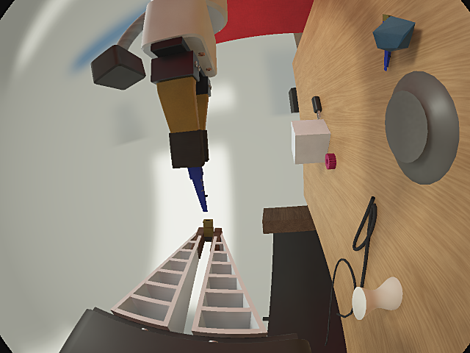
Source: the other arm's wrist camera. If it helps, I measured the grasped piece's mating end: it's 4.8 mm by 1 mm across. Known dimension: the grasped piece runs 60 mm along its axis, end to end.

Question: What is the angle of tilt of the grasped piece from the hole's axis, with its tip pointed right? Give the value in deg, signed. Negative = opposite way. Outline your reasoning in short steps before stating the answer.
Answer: Tip at [205, 211]
30 mm back along its center line: [198, 183]
If it were straight, that would be at [203, 180]
The difference has a component of 5.1 px left
At about 1.14 px/mm, that's 5.1 / 1.14 = 4.5 mm
Its tail end leans asin(4.5 / 30) = 9° that way, so its tip points right
=> 9

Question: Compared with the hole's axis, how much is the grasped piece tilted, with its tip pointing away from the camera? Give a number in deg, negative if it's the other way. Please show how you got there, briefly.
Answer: If it were straight, the grasped piece would be seen about 65° from end-on
It's seen about 55° from end-on
Its tail end leans 65 - 55 = 10° toward the camera, so its tip points away from the camera
=> 10

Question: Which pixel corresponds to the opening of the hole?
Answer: [207, 220]

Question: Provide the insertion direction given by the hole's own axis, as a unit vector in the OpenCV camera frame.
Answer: [0.00, 0.97, 0.25]

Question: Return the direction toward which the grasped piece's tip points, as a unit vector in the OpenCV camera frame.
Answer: [0.11, 0.89, 0.44]

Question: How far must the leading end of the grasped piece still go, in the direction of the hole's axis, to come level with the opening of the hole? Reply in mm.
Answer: 7.9 mm

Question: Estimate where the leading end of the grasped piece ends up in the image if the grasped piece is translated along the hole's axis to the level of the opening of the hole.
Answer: [206, 219]
